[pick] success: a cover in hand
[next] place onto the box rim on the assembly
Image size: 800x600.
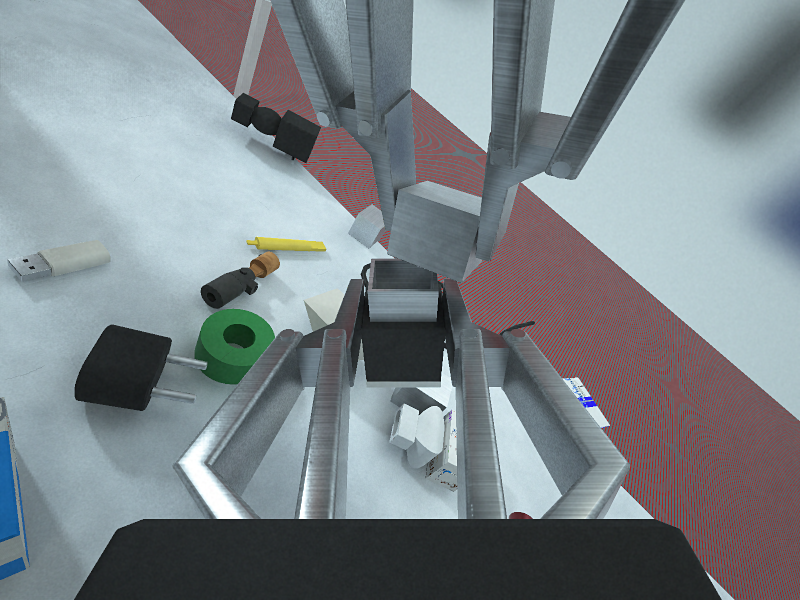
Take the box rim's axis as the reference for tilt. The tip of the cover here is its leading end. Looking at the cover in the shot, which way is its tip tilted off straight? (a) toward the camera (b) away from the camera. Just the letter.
a
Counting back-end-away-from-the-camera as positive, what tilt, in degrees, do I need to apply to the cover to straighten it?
-12 degrees
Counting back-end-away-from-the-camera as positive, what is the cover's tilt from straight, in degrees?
12 degrees
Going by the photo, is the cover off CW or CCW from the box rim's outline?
It's off 28° CW.
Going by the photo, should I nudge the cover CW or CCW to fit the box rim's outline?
Nudge it 28° CCW.
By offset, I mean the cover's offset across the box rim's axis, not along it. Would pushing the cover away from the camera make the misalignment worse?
Yes
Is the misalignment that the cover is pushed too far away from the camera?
Yes
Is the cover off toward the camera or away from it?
away
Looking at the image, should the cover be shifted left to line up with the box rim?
Yes
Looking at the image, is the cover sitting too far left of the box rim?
No
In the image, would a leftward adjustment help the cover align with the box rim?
Yes
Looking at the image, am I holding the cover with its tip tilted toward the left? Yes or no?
Yes
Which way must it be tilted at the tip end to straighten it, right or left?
right
